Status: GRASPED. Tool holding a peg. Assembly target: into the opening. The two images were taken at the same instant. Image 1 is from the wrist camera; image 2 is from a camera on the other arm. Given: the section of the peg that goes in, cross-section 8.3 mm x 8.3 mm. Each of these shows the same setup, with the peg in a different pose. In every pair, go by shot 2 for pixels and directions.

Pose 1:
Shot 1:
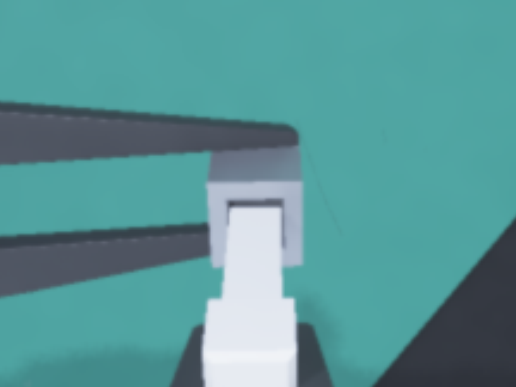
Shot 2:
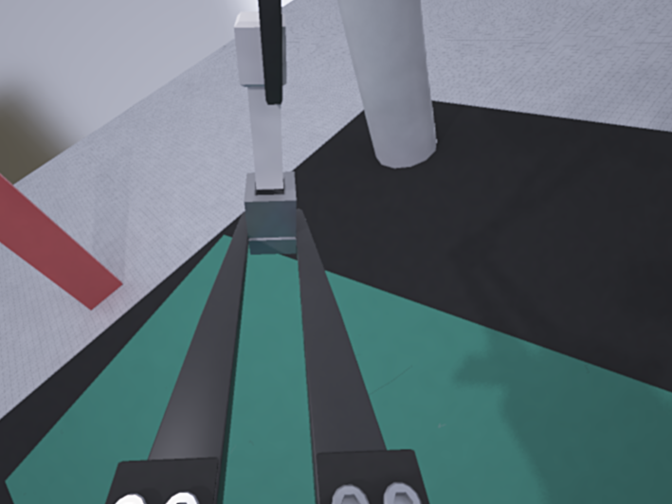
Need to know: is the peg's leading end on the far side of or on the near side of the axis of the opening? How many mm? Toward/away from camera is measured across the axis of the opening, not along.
0.0 mm
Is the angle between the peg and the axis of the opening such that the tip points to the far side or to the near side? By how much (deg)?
0.0°
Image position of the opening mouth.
[270, 185]

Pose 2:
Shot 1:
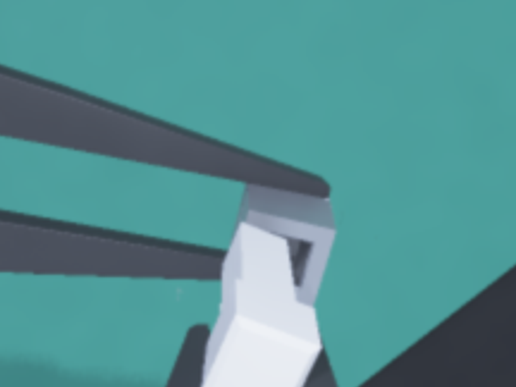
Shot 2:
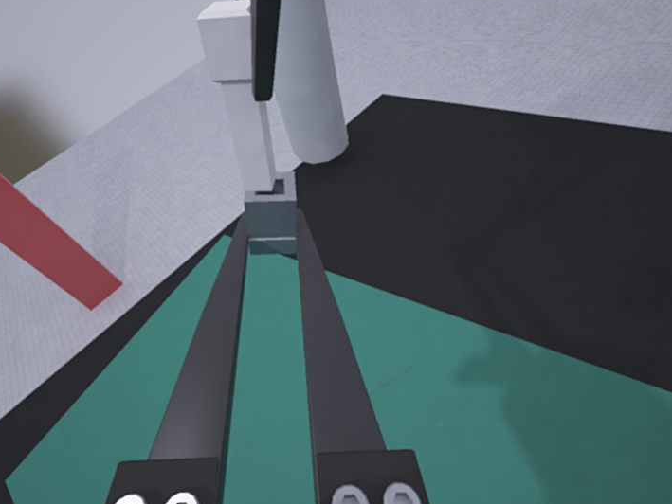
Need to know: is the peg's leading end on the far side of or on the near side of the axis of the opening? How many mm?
5.4 mm to the near side
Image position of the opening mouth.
[270, 185]
